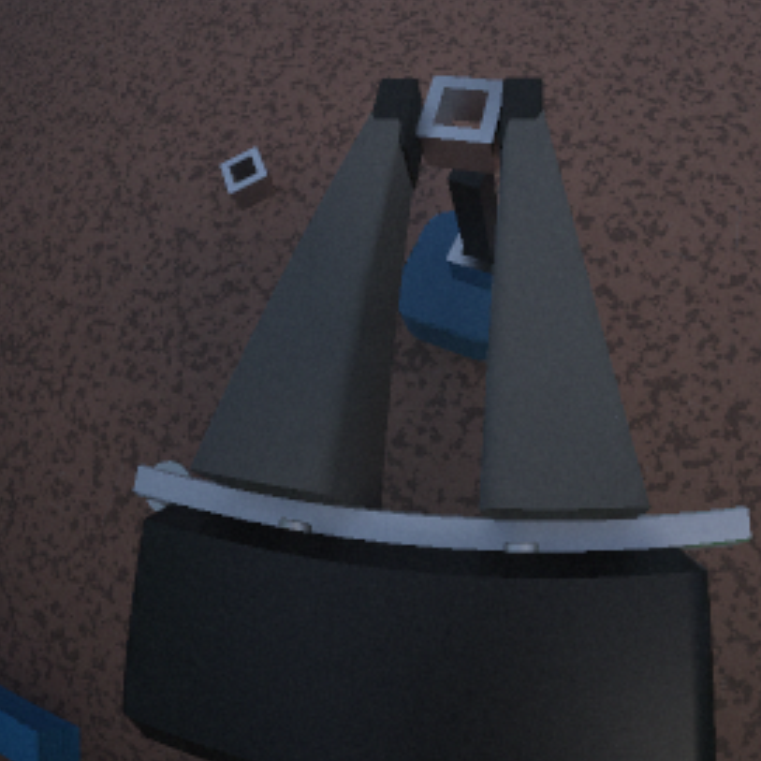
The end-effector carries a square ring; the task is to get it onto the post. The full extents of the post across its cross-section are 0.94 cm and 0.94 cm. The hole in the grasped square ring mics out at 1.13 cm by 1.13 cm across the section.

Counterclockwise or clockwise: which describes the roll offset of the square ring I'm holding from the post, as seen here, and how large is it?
Counterclockwise, 10.0°.
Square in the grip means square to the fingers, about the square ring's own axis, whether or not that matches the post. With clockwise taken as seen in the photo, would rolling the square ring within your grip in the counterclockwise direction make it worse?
No
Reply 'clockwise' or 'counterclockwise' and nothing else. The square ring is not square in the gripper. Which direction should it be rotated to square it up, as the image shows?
counterclockwise
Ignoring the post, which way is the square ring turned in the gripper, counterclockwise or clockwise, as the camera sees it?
It's turned clockwise in the gripper.
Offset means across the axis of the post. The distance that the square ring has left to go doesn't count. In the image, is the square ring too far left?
No
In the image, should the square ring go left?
Yes
